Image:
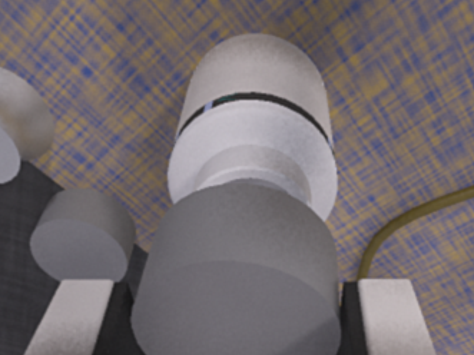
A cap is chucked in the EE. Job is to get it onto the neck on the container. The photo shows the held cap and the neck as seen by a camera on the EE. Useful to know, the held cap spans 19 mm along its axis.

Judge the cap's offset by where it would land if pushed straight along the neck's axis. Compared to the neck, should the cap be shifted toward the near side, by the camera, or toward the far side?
Toward the far side, 14.2 mm.
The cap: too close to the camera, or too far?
Too close
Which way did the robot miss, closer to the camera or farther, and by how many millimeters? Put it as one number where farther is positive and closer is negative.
-14.2 mm
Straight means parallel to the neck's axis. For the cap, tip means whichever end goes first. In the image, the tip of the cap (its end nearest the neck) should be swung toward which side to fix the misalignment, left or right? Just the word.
left
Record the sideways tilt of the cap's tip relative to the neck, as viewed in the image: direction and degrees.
Right, 2°
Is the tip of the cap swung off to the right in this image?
Yes.
